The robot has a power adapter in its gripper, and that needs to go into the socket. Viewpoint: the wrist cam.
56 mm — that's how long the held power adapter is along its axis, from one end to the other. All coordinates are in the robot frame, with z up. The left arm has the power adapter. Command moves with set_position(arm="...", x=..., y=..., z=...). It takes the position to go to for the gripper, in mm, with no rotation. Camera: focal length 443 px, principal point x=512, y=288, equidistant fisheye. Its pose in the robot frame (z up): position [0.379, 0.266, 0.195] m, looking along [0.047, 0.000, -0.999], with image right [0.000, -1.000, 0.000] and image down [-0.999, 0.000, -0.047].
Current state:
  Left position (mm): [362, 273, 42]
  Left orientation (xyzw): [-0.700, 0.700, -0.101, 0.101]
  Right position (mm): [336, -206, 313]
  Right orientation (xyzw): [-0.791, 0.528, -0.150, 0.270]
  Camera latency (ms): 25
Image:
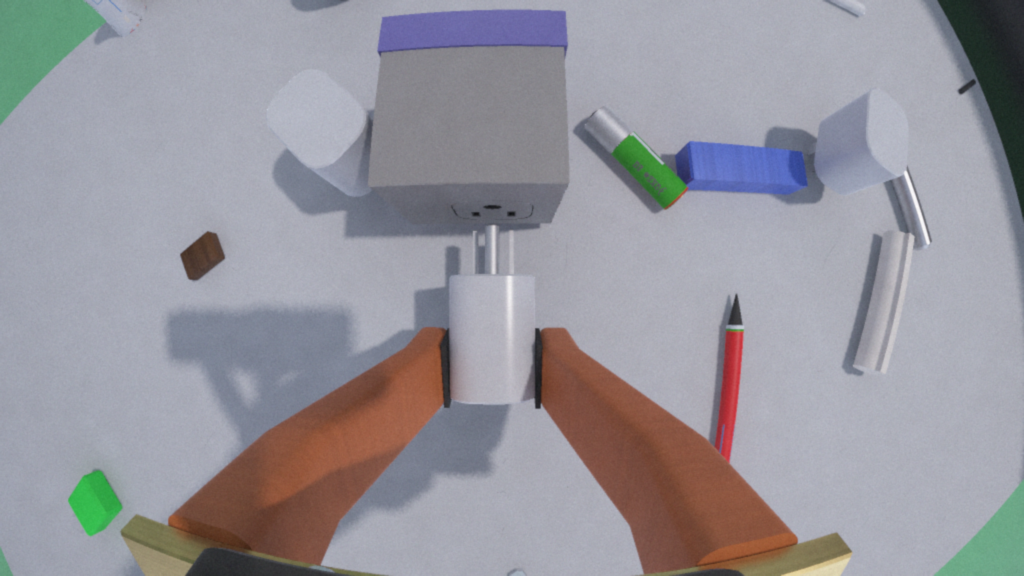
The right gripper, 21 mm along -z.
set_position(arm="right", x=336, y=-206, z=292)
